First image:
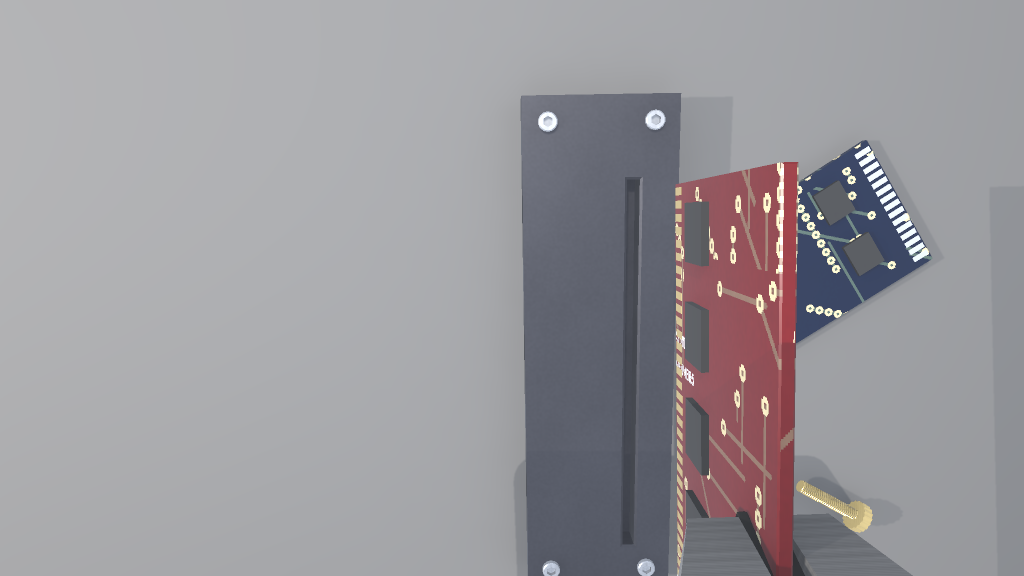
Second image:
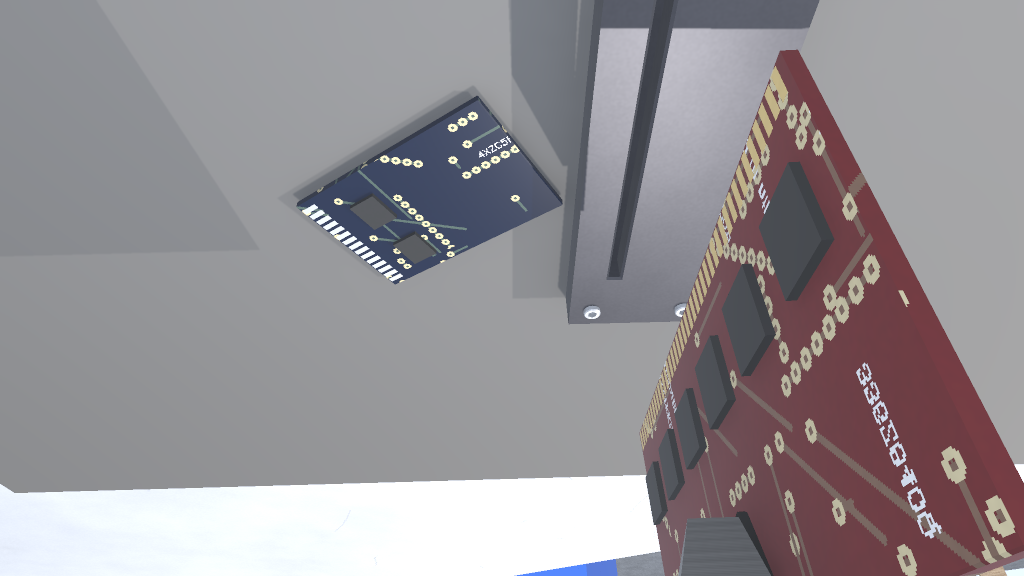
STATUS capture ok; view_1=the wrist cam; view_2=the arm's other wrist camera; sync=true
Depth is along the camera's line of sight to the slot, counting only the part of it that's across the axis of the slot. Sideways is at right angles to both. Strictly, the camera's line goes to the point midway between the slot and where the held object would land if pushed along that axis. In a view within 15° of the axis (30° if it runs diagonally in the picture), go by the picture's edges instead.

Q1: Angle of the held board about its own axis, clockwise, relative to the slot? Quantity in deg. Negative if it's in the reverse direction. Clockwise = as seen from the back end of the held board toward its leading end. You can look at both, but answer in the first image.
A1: -1

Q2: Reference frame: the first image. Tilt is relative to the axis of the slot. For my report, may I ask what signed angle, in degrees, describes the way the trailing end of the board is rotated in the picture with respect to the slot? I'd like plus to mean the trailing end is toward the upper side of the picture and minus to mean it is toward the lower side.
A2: +4°

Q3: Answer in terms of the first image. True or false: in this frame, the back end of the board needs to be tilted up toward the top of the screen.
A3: False

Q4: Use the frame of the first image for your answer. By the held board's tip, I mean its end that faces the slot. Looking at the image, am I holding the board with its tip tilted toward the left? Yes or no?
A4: No

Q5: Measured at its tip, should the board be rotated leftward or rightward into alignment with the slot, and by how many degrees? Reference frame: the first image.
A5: Leftward, 2°

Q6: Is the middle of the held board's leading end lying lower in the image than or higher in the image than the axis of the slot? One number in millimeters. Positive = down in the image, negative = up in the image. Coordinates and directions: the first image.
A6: 0
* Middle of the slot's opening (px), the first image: (631, 371)
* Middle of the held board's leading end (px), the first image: (681, 449)
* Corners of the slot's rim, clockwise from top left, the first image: (627, 184), (640, 183), (634, 541), (622, 542)
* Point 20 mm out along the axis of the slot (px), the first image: (650, 403)
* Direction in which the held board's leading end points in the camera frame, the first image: [0.02, -0.11, 0.99]
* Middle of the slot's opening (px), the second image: (642, 127)
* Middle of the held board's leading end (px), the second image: (688, 313)
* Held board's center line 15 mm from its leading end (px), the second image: (713, 411)
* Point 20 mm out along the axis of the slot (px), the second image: (661, 202)
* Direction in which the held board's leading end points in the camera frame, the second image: [-0.05, -0.81, 0.58]
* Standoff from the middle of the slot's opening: 42 mm
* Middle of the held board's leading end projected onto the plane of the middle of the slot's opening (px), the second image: (641, 128)
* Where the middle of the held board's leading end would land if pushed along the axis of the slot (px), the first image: (631, 370)
